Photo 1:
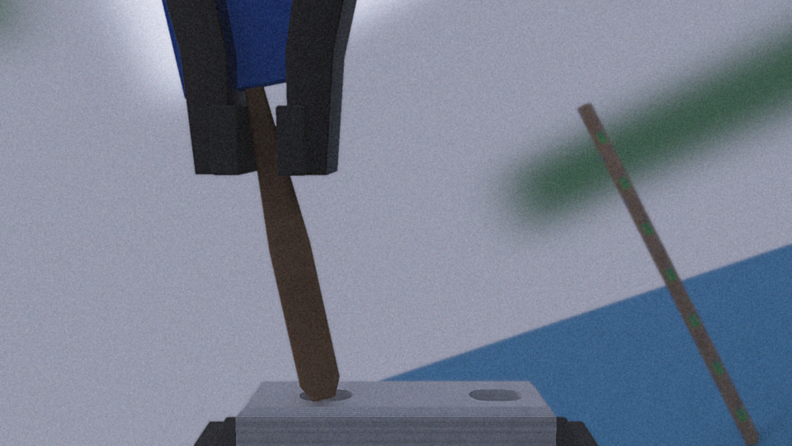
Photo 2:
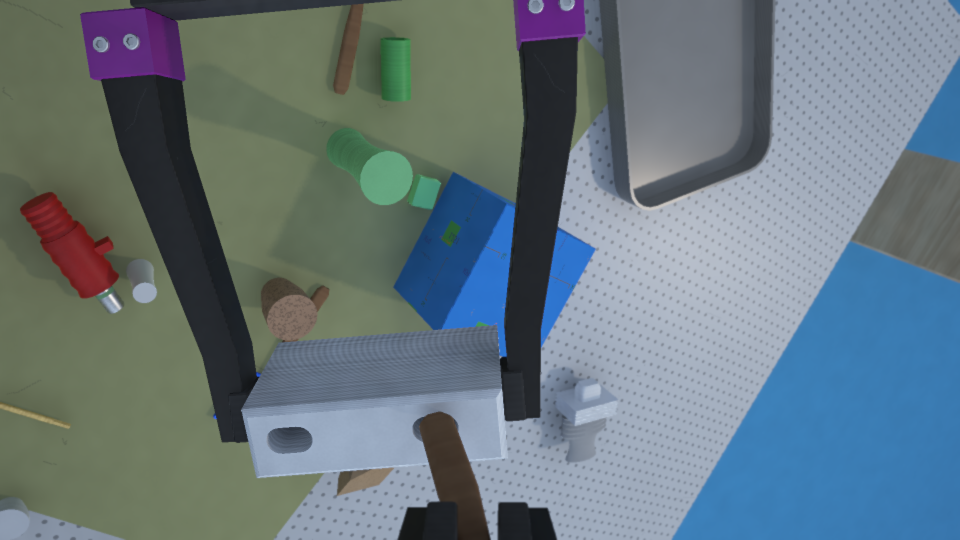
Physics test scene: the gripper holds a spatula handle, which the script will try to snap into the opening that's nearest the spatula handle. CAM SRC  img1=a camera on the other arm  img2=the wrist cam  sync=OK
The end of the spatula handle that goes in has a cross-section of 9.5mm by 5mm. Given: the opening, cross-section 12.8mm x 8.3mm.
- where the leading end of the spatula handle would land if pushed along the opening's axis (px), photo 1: (323,400)
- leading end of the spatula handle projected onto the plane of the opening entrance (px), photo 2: (434,416)
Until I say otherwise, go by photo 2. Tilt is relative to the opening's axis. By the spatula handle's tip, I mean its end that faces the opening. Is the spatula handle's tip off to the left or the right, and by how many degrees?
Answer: The left, 11°
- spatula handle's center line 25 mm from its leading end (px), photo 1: (300,293)
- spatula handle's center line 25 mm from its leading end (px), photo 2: (449,465)
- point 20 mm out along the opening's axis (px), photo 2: (431,472)
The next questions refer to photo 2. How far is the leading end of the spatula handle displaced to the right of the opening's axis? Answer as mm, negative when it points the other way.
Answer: -0.5
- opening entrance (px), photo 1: (326,395)
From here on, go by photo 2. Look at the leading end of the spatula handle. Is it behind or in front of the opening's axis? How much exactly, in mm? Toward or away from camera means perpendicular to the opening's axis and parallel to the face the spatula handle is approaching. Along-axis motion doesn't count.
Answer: 3.9 mm in front
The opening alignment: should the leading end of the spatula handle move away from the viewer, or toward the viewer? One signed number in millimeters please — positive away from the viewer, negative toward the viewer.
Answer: 3.9
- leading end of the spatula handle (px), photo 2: (434,417)
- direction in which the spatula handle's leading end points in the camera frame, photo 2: [-0.21, -0.27, 0.94]
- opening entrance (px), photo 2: (435,428)
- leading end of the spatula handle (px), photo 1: (323,397)
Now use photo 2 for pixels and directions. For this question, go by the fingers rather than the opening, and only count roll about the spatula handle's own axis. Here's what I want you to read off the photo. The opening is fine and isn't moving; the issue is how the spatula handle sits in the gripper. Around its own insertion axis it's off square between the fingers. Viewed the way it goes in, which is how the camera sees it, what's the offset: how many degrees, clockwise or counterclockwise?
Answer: 10 degrees counterclockwise
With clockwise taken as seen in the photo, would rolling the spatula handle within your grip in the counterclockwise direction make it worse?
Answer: Yes
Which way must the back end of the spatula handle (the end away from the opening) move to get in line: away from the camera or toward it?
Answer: Away from the camera
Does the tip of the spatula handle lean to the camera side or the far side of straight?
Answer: It leans to the far side, by 5°.
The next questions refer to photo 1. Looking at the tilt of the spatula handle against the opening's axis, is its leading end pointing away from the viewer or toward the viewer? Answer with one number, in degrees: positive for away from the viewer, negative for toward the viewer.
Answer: 1
